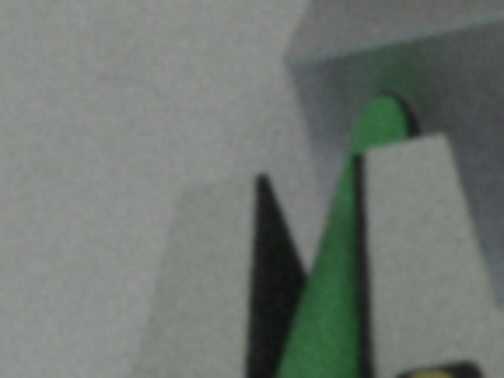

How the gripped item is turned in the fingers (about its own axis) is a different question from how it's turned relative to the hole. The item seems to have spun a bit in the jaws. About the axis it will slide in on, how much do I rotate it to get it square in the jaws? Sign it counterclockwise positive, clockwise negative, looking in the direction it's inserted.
23.8°
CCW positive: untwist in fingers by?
+23.8°
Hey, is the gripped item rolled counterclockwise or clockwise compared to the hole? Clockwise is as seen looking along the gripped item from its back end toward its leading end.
clockwise
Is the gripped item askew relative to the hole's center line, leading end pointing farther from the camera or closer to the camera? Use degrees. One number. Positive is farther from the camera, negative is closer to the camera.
-0.3
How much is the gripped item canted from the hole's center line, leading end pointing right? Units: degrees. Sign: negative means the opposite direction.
1.2
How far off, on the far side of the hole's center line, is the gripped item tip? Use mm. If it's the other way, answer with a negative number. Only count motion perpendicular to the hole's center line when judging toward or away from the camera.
0
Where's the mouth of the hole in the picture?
(395, 142)
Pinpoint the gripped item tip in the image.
(377, 144)
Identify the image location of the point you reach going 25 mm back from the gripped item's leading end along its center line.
(358, 221)
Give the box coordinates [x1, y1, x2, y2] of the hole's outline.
[365, 92, 425, 191]
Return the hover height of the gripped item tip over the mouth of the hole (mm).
2
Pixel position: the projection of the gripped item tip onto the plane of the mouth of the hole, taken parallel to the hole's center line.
(378, 138)
